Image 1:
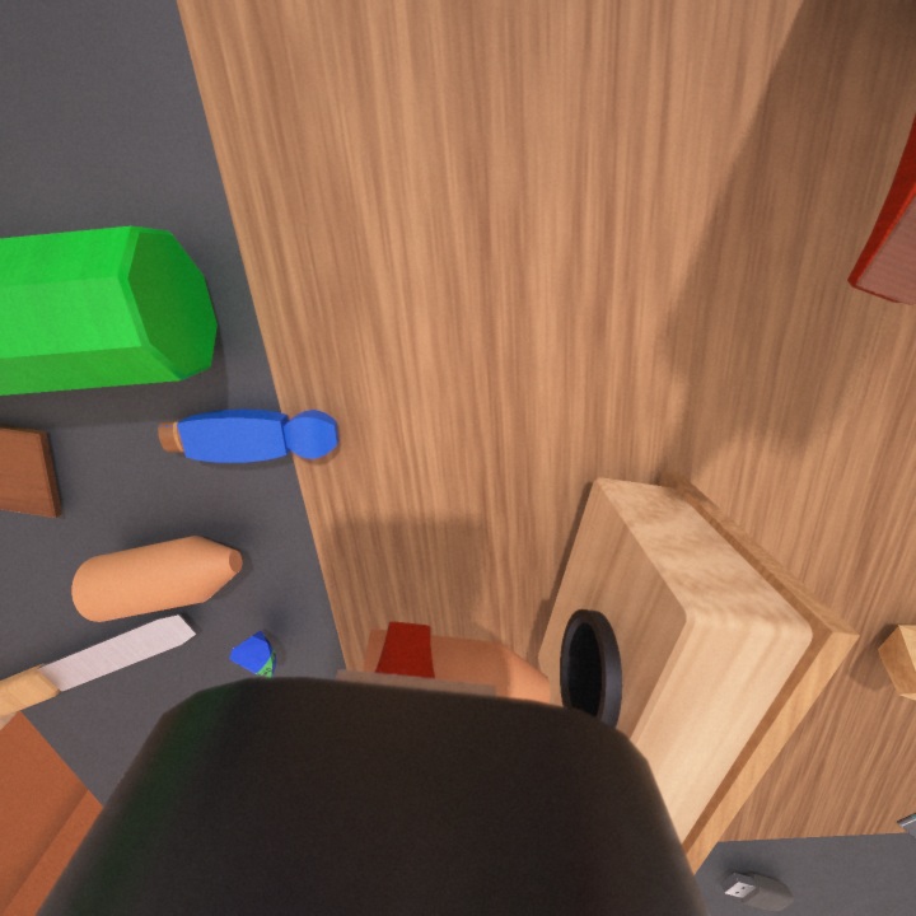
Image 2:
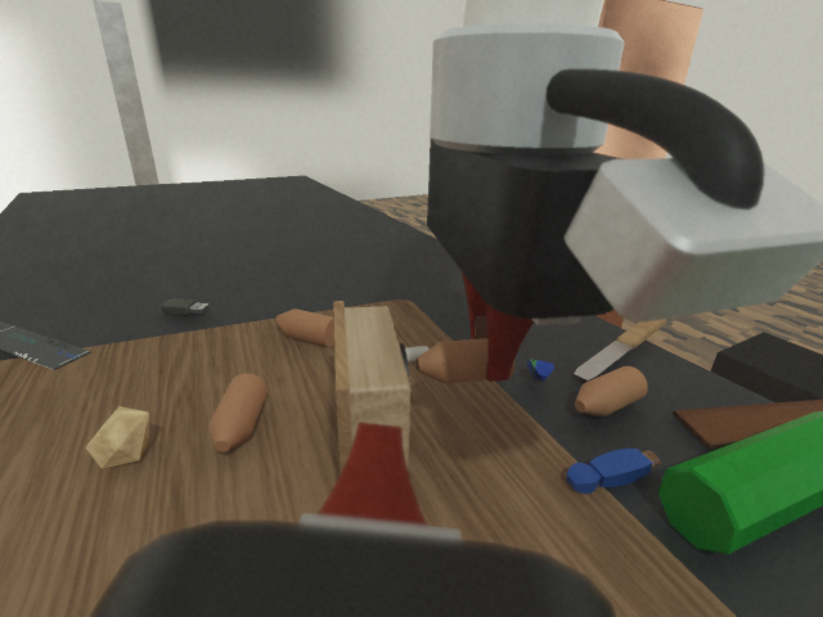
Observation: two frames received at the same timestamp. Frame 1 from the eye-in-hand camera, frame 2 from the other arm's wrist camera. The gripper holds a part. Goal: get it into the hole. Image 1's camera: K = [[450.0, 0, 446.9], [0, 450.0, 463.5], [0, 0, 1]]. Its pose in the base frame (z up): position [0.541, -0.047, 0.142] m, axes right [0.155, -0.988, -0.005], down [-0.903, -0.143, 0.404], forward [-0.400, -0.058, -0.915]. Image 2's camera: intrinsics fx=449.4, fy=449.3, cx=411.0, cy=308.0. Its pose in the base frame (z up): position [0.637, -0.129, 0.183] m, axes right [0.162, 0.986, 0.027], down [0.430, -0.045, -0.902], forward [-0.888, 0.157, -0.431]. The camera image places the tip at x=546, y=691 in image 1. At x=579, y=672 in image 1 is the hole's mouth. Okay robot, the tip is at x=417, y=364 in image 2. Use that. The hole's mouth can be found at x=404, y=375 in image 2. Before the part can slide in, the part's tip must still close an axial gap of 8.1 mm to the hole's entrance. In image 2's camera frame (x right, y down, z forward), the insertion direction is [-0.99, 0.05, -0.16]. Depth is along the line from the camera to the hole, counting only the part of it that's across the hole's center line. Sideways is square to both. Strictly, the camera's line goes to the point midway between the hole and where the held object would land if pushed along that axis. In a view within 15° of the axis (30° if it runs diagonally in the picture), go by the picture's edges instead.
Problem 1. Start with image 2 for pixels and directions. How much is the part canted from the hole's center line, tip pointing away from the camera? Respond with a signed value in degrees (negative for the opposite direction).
-0.4
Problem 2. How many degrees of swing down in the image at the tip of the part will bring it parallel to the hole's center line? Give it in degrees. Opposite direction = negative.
-0.6
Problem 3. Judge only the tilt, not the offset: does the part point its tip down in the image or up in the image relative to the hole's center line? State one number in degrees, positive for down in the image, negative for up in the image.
0.6
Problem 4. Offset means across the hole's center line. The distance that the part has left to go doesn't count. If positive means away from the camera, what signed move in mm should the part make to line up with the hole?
-4.8 mm
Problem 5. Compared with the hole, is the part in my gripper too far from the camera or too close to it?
It's too far from the camera.
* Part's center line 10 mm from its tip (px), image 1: x=510, y=687
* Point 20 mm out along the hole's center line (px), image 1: x=508, y=663
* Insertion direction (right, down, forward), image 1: [0.99, 0.14, 0.06]
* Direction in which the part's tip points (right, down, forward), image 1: [0.99, 0.13, 0.06]
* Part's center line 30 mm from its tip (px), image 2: x=472, y=360
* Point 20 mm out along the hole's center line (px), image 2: x=442, y=372
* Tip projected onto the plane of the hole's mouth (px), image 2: x=402, y=365
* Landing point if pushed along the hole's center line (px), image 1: x=574, y=694
